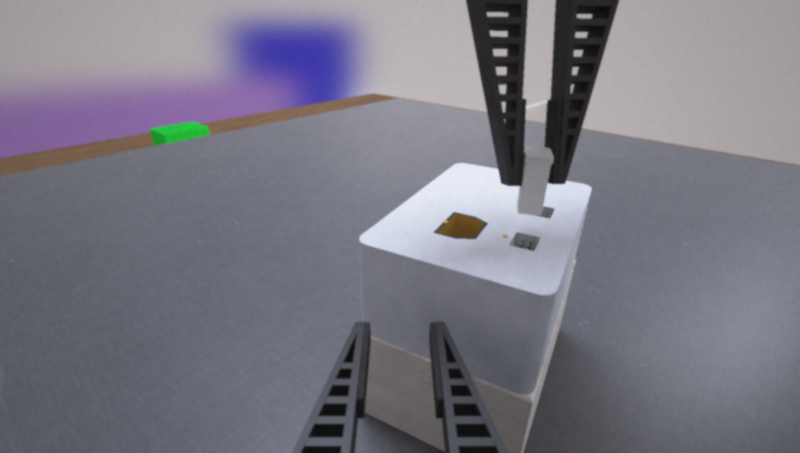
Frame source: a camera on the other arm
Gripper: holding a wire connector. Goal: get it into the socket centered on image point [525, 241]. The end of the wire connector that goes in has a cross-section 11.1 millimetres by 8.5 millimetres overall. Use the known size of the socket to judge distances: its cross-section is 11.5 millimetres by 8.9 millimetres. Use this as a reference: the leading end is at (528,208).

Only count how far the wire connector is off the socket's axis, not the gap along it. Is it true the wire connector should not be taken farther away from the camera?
Yes

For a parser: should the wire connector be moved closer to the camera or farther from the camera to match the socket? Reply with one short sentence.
It should be moved closer to the camera.

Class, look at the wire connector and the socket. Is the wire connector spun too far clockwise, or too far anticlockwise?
anticlockwise

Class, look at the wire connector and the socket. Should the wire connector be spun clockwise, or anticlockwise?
clockwise

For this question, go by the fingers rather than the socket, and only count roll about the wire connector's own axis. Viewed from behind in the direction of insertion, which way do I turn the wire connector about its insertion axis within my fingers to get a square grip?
Anticlockwise

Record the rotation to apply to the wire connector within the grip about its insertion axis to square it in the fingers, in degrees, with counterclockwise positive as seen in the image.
+22°
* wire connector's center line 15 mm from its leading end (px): (535,170)
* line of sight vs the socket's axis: 62 degrees
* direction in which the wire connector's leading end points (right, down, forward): [-0.01, 0.89, 0.45]
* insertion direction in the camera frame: [-0.01, 0.89, 0.46]
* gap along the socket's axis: 8.8 mm
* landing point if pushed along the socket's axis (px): (525,229)
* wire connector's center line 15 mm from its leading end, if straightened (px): (535,170)
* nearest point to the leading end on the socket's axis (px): (528,219)
